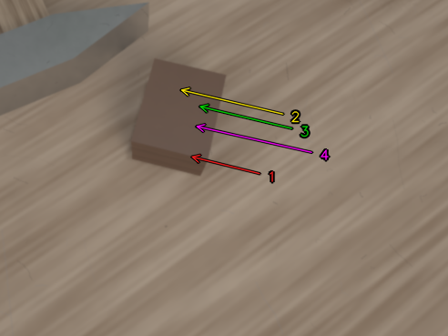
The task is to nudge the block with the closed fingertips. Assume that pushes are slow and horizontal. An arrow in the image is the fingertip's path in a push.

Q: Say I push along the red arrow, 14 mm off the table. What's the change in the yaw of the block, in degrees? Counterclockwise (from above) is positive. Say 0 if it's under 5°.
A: -21
